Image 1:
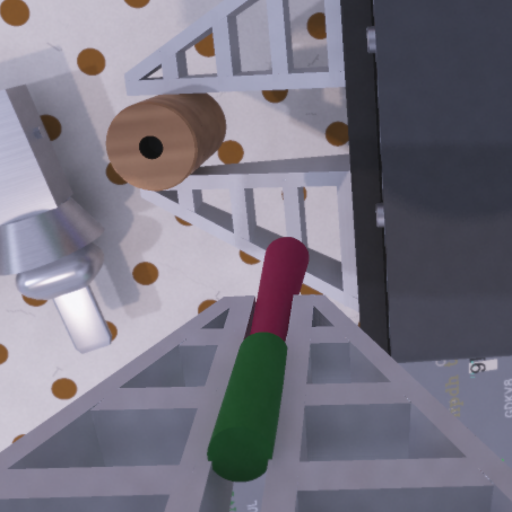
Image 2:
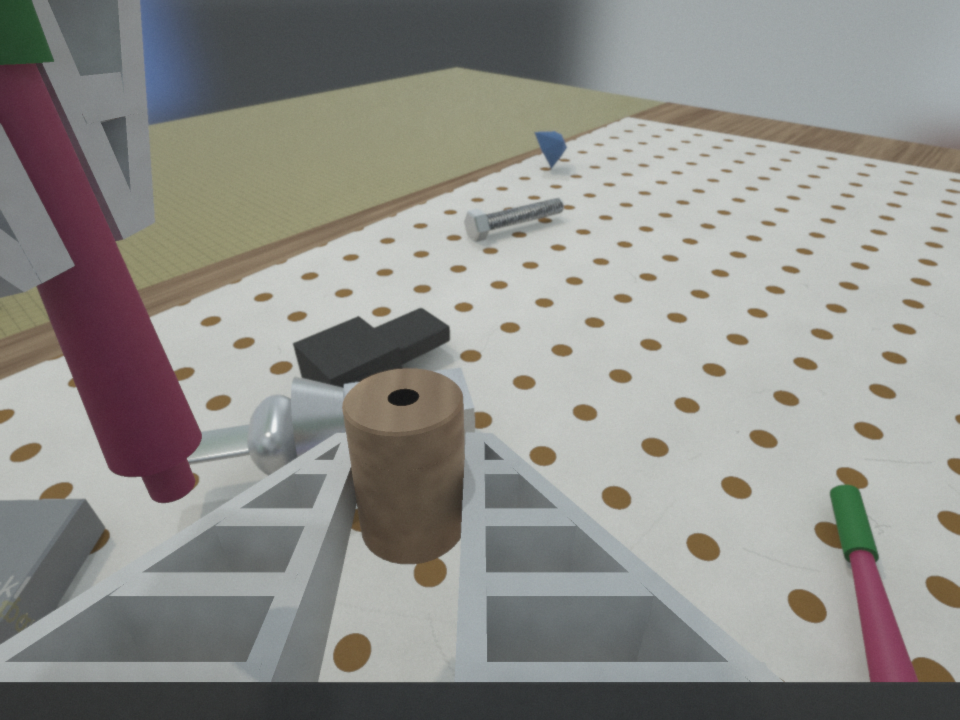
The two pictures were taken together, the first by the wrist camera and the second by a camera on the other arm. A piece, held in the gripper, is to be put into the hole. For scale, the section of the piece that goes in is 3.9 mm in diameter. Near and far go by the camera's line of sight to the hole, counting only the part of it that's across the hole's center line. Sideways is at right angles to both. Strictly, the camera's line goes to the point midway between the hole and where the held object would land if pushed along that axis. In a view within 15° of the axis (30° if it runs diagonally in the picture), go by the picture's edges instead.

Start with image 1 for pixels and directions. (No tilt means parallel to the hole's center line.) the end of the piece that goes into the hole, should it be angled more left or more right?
right
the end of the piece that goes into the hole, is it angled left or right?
left
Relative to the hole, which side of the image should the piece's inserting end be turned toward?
Right
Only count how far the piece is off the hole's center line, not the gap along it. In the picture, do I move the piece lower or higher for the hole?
Move it higher in the picture.
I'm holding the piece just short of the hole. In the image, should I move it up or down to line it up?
up
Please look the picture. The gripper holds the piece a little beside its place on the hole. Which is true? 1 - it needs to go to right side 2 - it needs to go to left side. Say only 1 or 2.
2
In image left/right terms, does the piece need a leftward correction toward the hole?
Yes
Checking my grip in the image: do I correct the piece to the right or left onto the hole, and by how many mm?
Left, 26 mm
